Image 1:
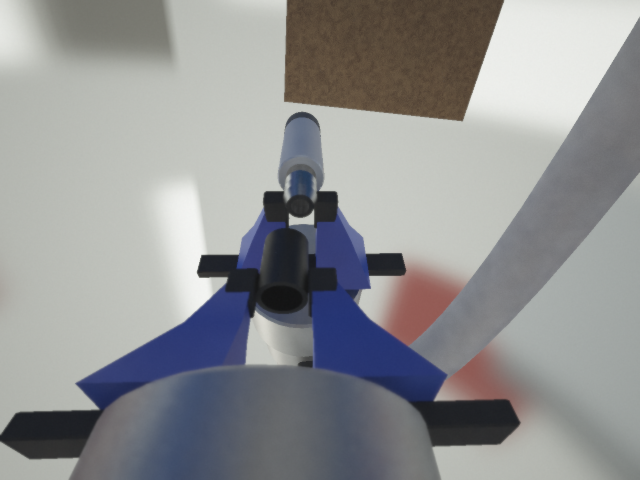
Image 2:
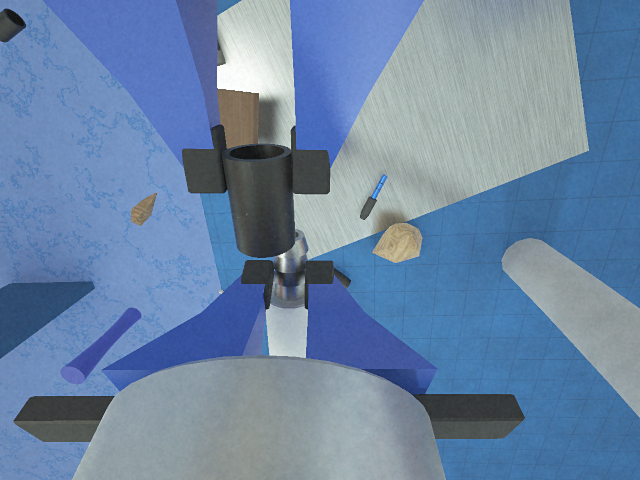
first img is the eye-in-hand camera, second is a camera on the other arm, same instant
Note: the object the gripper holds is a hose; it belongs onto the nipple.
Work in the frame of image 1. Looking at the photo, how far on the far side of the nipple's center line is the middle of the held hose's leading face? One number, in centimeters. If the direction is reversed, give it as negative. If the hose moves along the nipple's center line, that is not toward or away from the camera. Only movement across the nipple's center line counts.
1.6

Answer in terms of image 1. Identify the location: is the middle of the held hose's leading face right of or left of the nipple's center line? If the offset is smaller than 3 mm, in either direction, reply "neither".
left

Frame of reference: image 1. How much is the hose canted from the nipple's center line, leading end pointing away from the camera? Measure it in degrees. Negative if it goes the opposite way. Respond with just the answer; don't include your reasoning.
-3.6

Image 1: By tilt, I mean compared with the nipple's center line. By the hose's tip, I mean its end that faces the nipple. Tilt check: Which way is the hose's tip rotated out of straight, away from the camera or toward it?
The tip is rotated 3.6° toward the camera.
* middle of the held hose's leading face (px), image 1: [286, 244]
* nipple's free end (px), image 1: [300, 206]
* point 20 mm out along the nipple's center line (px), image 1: [299, 237]
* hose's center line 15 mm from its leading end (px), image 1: [284, 271]
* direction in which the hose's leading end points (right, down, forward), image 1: [-0.02, -0.67, 0.75]
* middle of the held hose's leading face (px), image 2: [266, 242]
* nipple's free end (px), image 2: [289, 234]
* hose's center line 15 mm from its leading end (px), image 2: [261, 196]
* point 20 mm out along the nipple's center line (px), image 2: [287, 180]
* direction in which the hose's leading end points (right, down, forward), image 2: [0.00, 0.86, 0.51]
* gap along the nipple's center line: 0.5 cm
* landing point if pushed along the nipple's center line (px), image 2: [267, 255]
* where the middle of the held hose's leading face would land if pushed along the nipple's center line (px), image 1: [287, 237]

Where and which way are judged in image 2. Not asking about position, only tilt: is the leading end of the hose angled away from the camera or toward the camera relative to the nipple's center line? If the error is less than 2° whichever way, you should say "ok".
away
